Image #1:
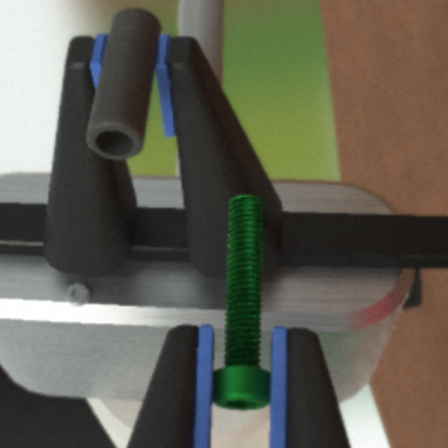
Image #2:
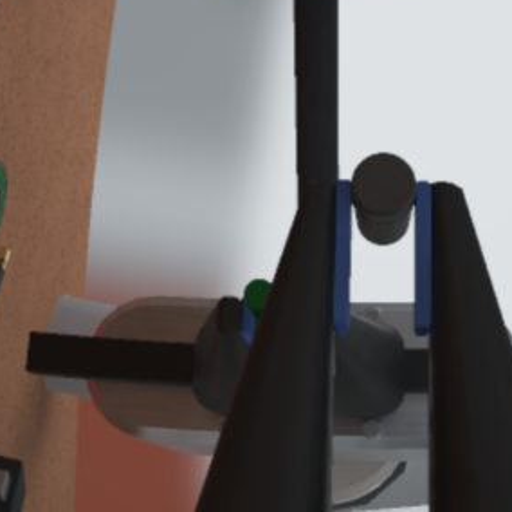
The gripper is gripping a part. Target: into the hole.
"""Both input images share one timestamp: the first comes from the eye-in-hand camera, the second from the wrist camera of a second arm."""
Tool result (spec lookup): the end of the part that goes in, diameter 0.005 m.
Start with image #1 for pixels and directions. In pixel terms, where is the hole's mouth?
(114, 143)
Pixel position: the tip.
(246, 202)
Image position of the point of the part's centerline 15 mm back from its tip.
(243, 299)
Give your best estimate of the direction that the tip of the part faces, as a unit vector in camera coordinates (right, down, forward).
[0.03, -0.88, 0.48]
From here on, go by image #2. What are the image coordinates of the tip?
(259, 293)
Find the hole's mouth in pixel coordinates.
(383, 219)
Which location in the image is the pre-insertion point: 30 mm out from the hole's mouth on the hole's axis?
(382, 249)
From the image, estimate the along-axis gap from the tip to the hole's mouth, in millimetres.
1 mm
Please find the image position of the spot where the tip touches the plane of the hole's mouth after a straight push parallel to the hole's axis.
(258, 293)
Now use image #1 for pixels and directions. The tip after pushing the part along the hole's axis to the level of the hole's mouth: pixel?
(246, 197)
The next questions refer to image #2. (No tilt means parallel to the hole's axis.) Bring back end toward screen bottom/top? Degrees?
Toward screen top, 9°
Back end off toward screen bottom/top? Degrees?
Toward screen bottom, 9°
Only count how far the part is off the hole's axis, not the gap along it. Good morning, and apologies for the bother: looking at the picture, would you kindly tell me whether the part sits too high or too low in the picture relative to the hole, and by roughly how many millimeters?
Too low, by 11 mm
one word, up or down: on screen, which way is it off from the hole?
down
